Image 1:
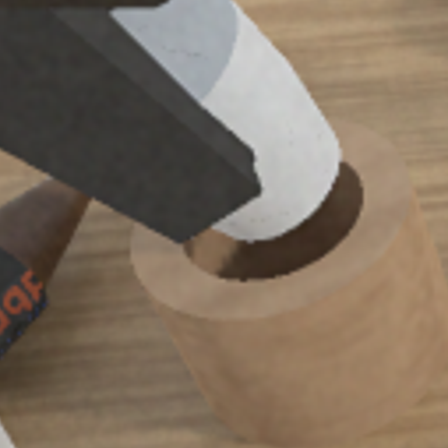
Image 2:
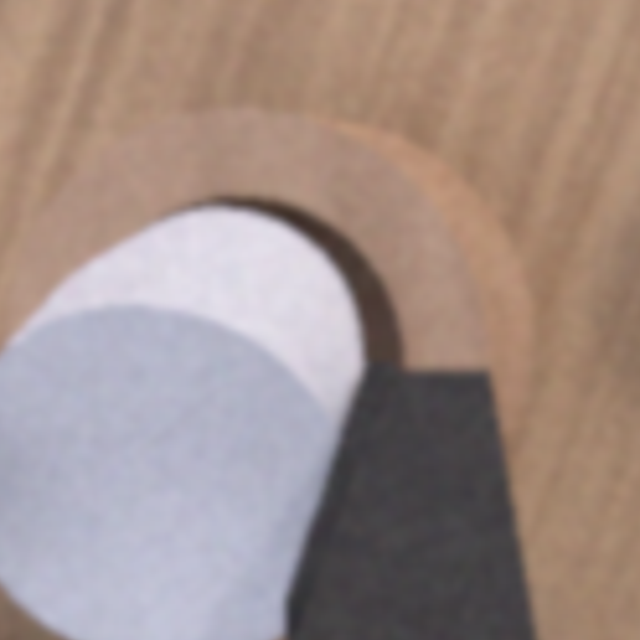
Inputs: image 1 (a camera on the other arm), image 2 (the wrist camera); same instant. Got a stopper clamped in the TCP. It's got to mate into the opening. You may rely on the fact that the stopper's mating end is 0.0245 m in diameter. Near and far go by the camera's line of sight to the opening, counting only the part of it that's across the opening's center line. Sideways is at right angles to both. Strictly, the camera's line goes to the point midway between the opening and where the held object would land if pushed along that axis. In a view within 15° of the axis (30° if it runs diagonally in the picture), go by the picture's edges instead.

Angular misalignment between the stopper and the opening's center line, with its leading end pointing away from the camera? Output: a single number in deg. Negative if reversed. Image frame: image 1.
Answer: 1.6
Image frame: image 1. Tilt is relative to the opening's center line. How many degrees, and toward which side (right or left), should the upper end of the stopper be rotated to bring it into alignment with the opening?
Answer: 18.7° to the right
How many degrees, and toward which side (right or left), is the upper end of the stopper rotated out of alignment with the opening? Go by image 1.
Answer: 18.7° to the left
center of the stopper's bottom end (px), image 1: (276, 178)
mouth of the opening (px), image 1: (272, 212)
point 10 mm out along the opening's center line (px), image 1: (250, 162)
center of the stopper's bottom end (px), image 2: (229, 334)
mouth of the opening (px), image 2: (245, 359)
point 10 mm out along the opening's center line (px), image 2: (214, 368)
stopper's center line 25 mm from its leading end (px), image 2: (162, 475)
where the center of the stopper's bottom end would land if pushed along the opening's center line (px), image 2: (247, 330)
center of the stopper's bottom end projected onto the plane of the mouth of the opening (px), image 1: (289, 207)
